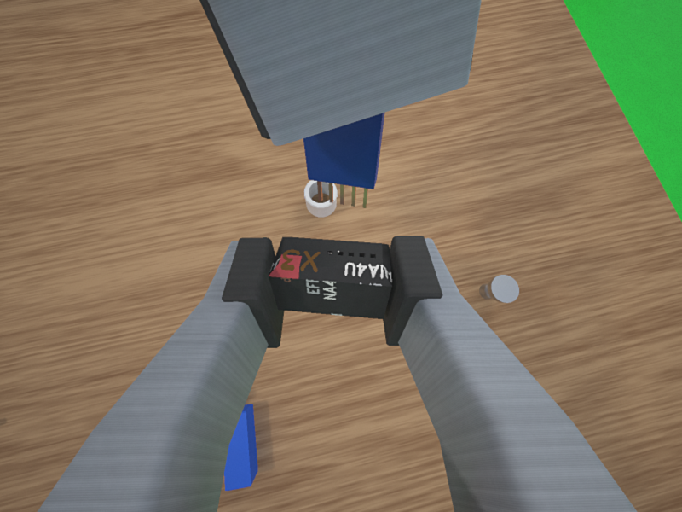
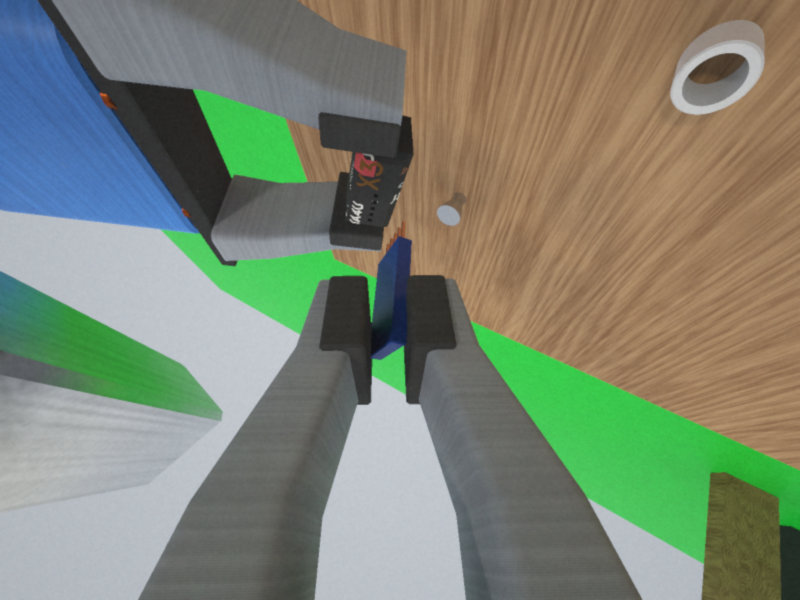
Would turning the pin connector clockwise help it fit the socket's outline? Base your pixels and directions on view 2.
No.
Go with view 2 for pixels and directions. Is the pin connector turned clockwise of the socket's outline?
Yes.
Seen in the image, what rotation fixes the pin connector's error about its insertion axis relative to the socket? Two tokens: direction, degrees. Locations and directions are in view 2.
anticlockwise 10
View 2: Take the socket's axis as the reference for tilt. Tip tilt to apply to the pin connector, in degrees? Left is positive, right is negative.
+5°
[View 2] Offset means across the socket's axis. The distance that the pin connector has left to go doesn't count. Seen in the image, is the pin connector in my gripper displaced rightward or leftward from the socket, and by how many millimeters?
Rightward, 6.3 mm
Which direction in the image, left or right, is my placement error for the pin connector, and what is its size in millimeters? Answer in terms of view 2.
Right, 6.3 mm
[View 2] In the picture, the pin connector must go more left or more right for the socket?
More left
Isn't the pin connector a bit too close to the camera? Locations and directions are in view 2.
Yes
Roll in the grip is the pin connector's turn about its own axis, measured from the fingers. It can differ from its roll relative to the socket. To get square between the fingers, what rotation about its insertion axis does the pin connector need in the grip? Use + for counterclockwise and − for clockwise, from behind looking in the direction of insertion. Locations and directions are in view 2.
23°
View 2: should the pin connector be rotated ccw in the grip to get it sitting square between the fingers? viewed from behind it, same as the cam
yes
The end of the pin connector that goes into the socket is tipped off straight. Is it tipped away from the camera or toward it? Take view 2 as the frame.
away
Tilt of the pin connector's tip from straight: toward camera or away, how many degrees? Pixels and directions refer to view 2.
Away, 2°
